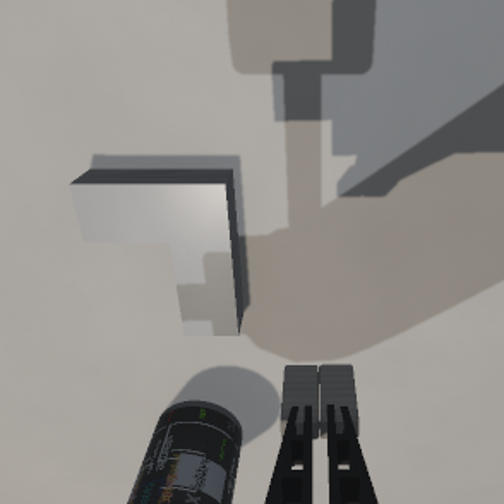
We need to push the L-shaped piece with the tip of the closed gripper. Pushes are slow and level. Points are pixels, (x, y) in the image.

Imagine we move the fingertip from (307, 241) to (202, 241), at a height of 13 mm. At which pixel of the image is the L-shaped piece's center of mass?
(182, 240)

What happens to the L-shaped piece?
It slides along with almost no turn.
